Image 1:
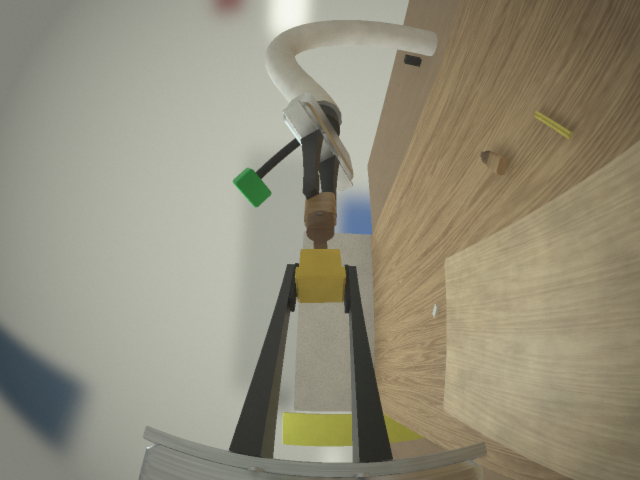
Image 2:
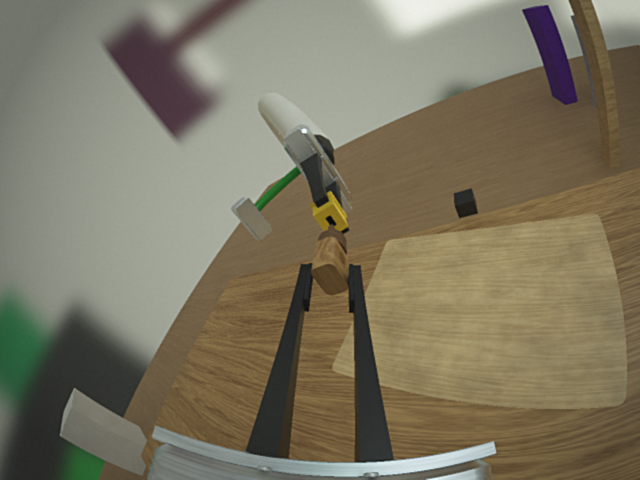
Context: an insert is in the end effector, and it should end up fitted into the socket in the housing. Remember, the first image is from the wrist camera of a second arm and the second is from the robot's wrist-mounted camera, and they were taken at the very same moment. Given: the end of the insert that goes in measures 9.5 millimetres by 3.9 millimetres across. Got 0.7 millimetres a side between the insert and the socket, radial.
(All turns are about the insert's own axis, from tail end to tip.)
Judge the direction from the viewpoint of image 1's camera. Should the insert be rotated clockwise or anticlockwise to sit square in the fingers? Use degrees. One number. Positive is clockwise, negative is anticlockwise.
-27
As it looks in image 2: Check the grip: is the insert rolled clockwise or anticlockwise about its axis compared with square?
Anticlockwise
